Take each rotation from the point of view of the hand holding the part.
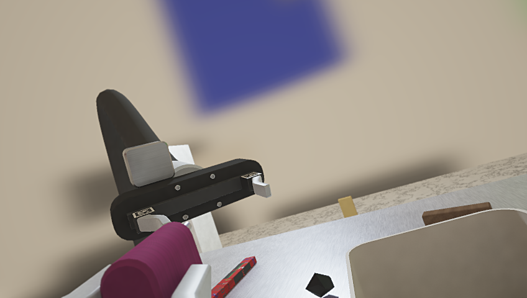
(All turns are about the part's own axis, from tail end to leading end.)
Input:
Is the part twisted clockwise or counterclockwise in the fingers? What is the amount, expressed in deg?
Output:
Counterclockwise, 19°
